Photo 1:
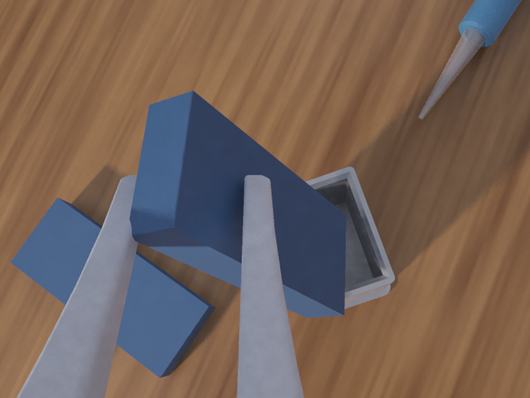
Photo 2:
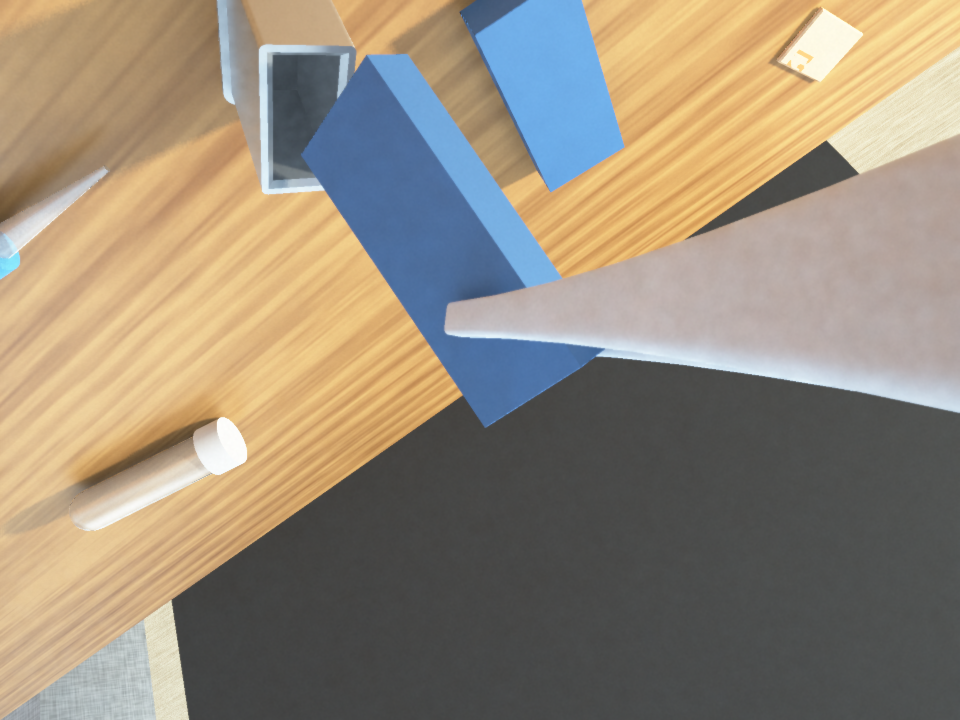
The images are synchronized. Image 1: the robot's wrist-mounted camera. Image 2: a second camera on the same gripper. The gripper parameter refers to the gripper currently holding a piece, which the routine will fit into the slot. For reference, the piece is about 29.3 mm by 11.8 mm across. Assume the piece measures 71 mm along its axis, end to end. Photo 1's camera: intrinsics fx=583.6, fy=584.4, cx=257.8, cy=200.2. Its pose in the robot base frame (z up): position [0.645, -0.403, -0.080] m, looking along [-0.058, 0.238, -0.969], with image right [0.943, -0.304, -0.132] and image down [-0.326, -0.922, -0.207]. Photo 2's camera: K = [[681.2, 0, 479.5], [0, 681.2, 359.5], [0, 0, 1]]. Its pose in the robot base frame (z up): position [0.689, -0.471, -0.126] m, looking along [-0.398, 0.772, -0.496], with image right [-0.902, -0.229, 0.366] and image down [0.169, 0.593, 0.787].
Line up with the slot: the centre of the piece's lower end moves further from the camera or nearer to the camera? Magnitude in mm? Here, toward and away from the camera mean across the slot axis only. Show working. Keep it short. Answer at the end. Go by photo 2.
Tip at (351,105), slot at (306,125)
Gap along the axis ≈ 5.5 mm
Pushed straight in, it lands at (344,90)
Its miss has a component of 18.9 px nearer to the camera
Scale that way ≈ 4.03 px/mm
Offset = 18.9 / 4.03 = 4.7 mm
Answer: further, 4.7 mm
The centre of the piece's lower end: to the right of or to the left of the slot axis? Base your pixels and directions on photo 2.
right
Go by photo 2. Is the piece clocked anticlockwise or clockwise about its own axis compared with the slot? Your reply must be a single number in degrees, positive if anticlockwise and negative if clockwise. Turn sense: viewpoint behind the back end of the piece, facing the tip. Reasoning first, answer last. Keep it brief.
Across its tip, its midline runs from (320,151) to (387,53)
Matched to the slot, that would run from (337,146) to (369,56)
So it's rolled about 18° clockwise
Answer: -18
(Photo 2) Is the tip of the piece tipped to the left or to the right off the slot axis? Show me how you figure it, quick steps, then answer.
Tip at (351,105)
50 mm back along its center line: (486,302)
If it were straight, that would be at (430,280)
The difference has a component of 51.1 px to the right
At about 5.28 px/mm, that's 51.1 / 5.28 = 9.7 mm
Its back end leans asin(9.7 / 50) = 11° that way, so its tip points to the left
Answer: left
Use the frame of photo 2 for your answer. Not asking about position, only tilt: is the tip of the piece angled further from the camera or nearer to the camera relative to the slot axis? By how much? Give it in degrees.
nearer, 26°
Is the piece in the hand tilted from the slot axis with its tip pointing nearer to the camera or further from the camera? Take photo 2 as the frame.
nearer
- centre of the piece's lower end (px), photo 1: (326,265)
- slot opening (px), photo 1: (342,232)
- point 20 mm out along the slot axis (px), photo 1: (343,220)
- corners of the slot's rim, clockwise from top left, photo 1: (304,191), (347,176), (383,274), (338,289)
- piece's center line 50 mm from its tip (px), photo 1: (224,201)
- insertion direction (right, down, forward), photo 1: [0.13, 0.21, 0.97]
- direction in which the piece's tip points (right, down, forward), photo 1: [0.54, 0.37, 0.76]
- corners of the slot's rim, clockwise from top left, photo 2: (273,58), (342,59), (332,180), (274,184)
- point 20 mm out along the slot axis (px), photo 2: (329,186)
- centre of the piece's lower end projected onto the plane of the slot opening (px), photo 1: (327,267)
